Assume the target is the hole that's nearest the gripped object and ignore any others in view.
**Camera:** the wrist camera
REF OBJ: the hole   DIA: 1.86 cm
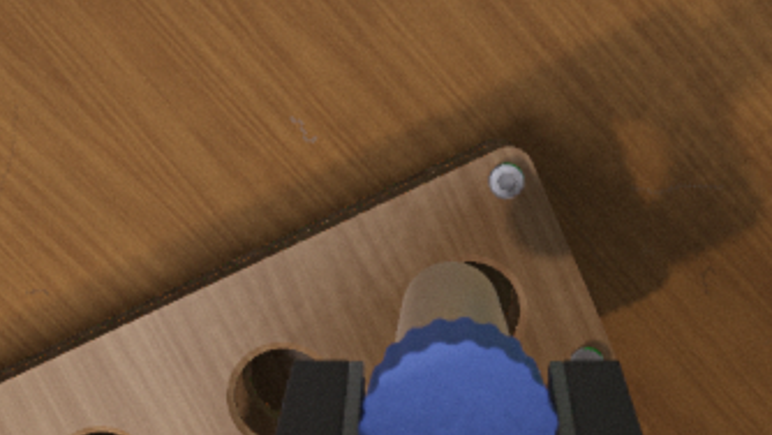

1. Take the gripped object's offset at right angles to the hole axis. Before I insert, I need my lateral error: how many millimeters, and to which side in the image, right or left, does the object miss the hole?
3.9 mm, left

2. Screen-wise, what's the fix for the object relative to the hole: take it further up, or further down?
Take it further down on the screen.
